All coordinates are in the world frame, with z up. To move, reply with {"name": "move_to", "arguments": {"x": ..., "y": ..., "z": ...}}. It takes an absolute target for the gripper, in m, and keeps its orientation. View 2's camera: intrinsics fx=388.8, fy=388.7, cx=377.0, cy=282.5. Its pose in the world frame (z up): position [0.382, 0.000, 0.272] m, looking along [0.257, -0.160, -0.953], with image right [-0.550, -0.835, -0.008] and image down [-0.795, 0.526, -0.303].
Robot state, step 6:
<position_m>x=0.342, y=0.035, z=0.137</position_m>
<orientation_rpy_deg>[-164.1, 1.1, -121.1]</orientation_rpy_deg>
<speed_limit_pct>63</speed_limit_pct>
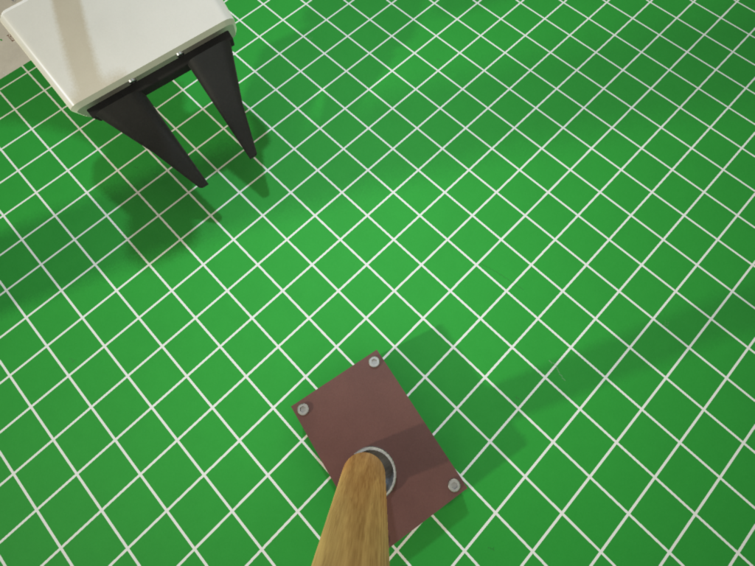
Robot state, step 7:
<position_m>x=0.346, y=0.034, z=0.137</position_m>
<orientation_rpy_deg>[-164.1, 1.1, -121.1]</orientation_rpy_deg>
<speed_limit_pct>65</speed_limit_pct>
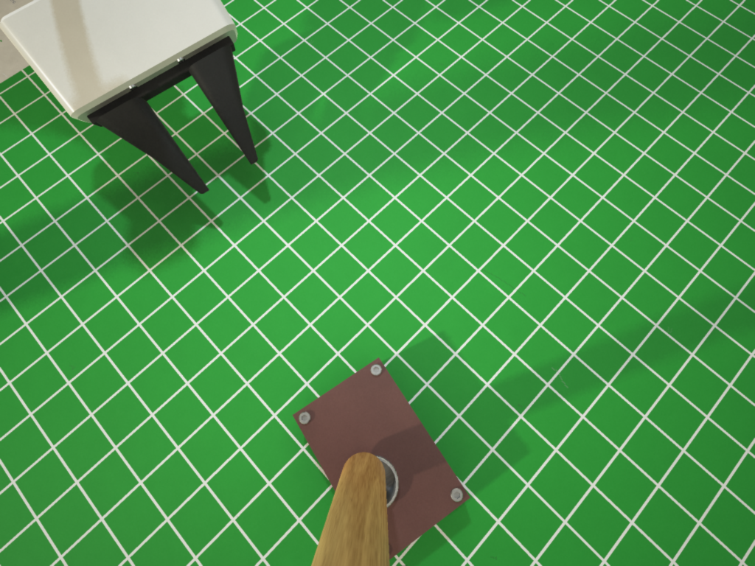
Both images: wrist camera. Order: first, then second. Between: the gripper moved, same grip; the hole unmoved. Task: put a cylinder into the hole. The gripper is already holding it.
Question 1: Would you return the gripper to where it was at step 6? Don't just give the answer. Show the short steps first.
Now at x=0.346, y=0.034, z=0.137
Move by x=-0.004, y=0.001, z=0.000
x: 0.346 - 0.004 = 0.342
y: 0.034 + 0.001 = 0.035
z: 0.137 + 0.000 = 0.137
Final answer: {"name": "move_to", "arguments": {"x": 0.342, "y": 0.035, "z": 0.137}}
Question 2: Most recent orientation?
[-164.1, 1.1, -121.1]
